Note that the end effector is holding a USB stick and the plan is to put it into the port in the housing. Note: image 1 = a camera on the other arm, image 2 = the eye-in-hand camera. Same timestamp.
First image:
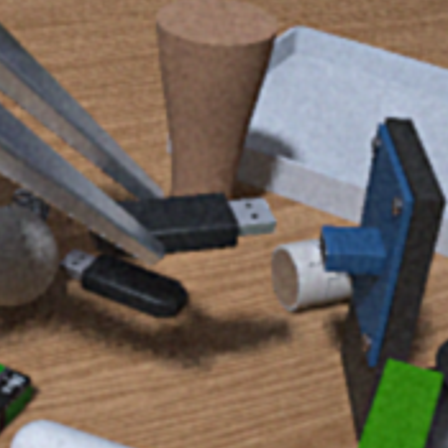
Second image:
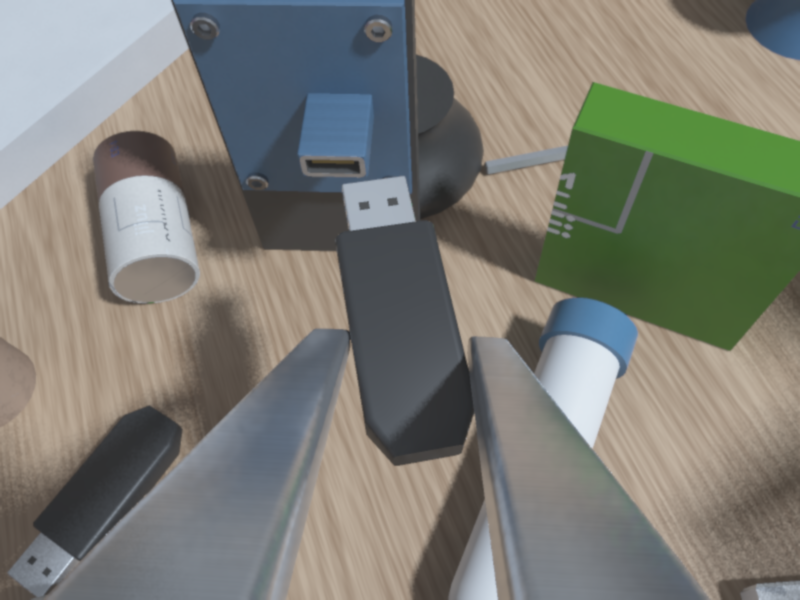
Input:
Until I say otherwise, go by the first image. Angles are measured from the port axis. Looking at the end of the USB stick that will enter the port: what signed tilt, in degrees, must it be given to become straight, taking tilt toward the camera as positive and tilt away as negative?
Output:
10.7°
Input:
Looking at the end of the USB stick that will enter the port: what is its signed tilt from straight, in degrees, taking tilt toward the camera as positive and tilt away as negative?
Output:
-10.7°
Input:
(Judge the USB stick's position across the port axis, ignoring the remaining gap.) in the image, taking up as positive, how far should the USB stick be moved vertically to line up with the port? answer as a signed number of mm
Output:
-9.2 mm
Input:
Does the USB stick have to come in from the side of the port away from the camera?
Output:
No
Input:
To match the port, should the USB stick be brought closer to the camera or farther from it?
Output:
Farther
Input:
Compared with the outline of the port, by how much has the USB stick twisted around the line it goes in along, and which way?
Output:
Clockwise, 2.6°.
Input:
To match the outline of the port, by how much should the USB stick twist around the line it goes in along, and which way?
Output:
Anticlockwise, 2.6°.
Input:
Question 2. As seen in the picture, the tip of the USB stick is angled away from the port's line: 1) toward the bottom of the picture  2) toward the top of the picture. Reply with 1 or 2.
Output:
2
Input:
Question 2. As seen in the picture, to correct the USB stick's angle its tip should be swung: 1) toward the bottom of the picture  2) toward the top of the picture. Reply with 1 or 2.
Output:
1
